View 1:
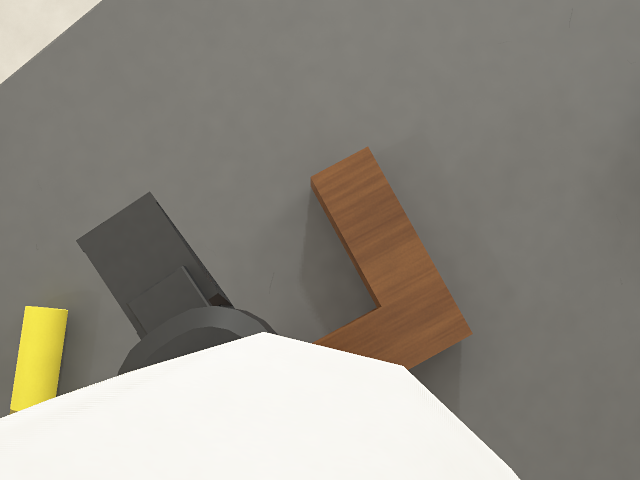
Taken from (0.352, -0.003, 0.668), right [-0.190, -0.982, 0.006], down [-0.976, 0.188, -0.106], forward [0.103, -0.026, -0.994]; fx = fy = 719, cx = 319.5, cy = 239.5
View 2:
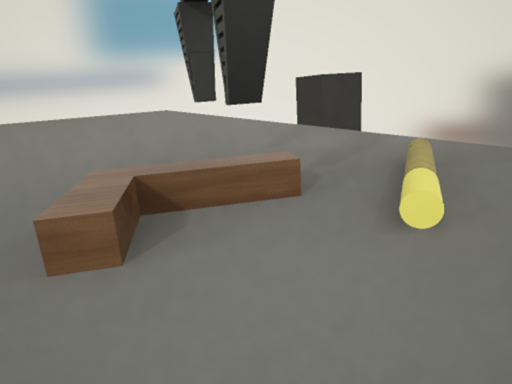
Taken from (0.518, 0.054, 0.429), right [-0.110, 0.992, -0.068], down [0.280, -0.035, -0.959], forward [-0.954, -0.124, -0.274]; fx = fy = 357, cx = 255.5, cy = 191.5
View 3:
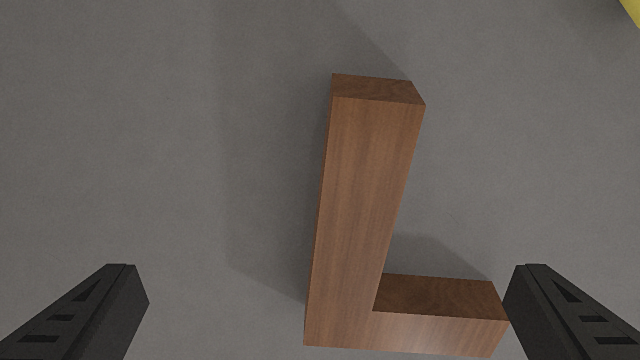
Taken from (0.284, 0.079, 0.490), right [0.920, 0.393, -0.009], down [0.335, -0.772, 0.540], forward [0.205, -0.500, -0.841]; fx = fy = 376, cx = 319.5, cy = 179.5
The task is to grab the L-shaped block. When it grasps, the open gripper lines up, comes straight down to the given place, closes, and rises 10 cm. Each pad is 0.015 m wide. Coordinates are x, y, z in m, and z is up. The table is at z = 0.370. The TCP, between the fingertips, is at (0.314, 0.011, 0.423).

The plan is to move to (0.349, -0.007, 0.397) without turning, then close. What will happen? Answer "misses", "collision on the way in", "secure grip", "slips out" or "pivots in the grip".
misses

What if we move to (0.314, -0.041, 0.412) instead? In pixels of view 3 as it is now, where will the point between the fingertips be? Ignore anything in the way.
(265, 353)

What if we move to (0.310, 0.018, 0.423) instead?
(325, 260)

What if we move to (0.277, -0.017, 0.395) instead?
(192, 242)

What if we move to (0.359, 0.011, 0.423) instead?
(472, 328)

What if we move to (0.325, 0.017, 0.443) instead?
(384, 354)

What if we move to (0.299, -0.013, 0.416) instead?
(245, 301)

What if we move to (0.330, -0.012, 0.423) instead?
(343, 348)
